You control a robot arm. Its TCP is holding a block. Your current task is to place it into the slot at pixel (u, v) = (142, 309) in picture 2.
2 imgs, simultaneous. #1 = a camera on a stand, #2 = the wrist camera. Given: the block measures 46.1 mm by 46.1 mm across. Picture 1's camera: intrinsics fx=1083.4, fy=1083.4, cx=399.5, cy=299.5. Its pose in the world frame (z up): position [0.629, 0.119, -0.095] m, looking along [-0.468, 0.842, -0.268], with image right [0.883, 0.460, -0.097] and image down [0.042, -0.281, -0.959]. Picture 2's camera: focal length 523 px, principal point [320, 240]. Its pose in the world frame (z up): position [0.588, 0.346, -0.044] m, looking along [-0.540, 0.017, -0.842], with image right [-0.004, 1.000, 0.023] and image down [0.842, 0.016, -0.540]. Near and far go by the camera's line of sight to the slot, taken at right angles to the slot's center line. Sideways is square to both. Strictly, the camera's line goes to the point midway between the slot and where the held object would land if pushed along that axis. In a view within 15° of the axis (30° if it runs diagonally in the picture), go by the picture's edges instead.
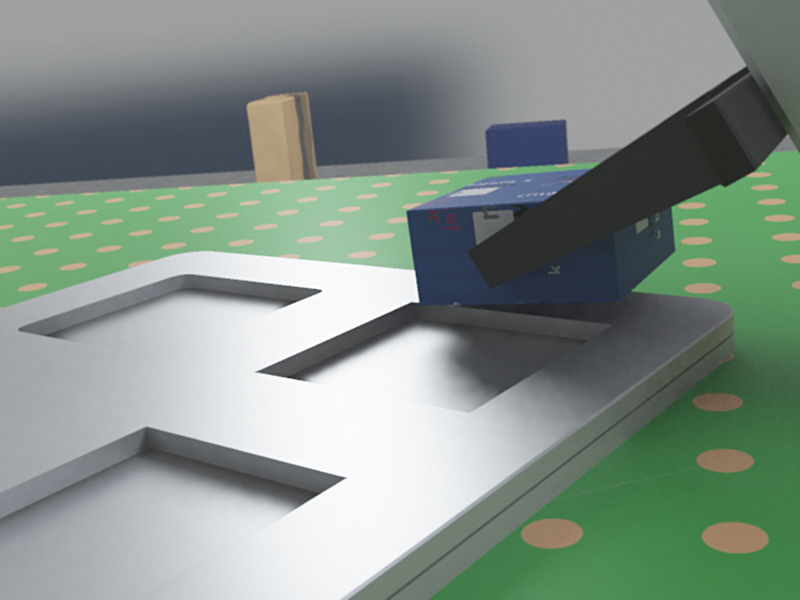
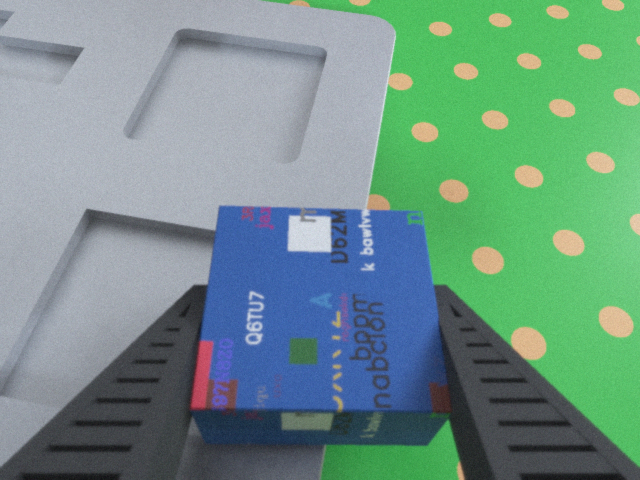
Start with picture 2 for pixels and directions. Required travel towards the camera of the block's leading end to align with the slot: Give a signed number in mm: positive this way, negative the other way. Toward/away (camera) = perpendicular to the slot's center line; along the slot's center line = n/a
-24.5
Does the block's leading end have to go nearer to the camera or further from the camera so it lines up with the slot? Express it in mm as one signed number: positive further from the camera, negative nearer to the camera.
24.5
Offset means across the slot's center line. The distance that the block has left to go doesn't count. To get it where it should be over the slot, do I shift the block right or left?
left
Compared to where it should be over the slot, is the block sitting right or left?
right
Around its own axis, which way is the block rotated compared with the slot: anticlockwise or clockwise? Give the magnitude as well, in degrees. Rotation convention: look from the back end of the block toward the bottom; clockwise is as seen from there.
Anticlockwise, 11 degrees
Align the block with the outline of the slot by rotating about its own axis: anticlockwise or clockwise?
Clockwise
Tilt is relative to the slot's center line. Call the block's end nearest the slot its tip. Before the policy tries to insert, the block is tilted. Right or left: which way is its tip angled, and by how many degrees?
Left, 3 degrees
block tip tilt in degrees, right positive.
-3
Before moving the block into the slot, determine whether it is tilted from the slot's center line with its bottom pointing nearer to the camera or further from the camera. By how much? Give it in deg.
Nearer, 3 degrees
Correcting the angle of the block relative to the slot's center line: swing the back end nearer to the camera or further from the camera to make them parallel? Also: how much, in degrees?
Nearer, 3 degrees
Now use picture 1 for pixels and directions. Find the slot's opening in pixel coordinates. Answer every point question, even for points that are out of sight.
[435, 348]
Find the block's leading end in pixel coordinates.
[551, 278]
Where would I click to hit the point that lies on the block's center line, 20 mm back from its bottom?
[542, 192]
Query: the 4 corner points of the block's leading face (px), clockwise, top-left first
[419, 306], [498, 259], [675, 252], [620, 302]
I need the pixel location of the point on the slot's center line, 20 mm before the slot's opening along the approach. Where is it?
[427, 252]
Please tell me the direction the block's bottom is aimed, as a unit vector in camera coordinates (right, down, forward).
[0.14, 0.97, 0.22]
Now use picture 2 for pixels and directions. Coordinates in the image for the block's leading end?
[317, 342]
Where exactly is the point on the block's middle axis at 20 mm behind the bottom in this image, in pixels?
[321, 300]
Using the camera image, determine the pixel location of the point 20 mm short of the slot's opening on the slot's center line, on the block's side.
[117, 269]
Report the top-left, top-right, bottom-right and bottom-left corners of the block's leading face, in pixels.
[227, 258], [405, 263], [427, 446], [205, 444]
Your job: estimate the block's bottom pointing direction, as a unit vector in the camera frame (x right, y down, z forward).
[-0.05, 0.59, 0.81]
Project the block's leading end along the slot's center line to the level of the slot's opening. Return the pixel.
[316, 347]
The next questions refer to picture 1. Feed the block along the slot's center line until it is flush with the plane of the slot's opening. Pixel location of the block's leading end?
[552, 291]
